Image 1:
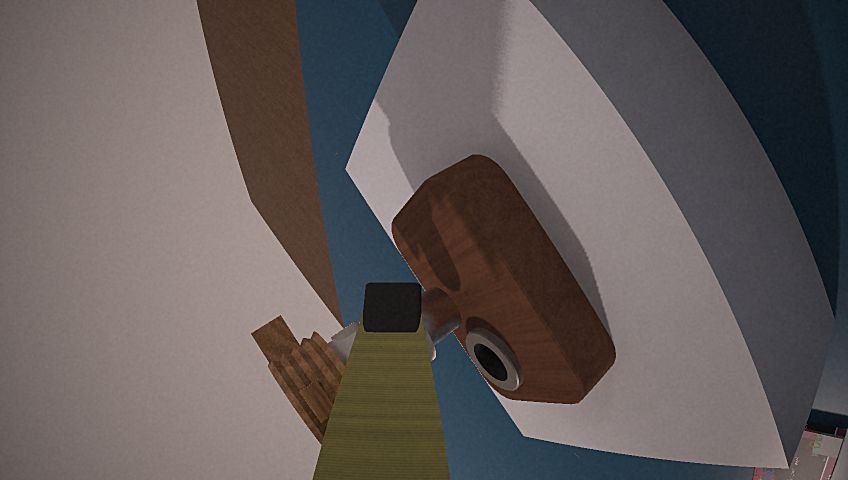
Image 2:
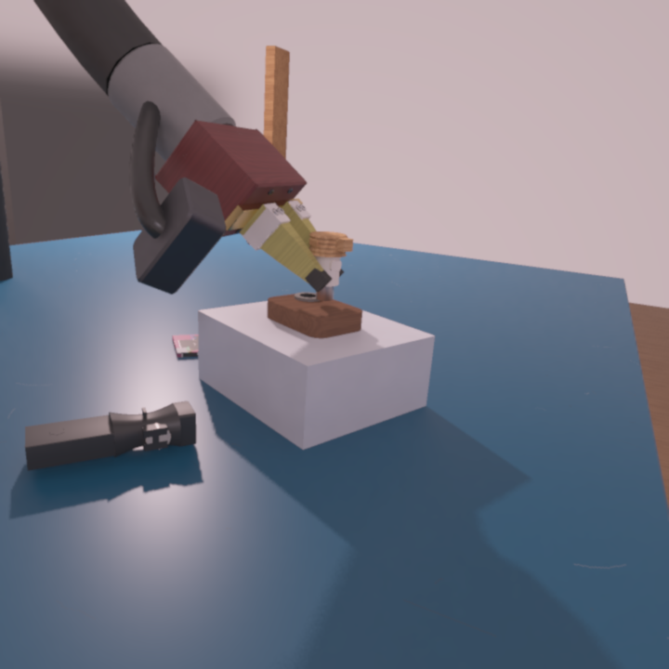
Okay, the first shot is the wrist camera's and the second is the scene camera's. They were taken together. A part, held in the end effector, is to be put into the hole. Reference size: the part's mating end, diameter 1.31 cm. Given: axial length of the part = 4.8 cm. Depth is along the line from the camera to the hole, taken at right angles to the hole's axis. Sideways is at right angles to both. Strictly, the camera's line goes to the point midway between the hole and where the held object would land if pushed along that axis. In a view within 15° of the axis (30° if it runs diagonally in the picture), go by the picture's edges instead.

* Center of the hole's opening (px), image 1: (490, 362)
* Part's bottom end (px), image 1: (445, 306)
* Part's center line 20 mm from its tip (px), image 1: (387, 348)
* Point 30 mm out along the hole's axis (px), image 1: (407, 429)
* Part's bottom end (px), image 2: (324, 298)
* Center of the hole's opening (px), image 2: (308, 295)
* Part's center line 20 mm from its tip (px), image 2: (326, 272)
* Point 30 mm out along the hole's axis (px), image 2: (310, 256)
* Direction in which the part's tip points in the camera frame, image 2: [-0.07, 0.95, 0.30]
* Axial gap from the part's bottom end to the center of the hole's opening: 2 mm
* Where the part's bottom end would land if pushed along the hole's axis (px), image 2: (324, 301)
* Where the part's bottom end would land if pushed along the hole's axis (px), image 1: (451, 302)
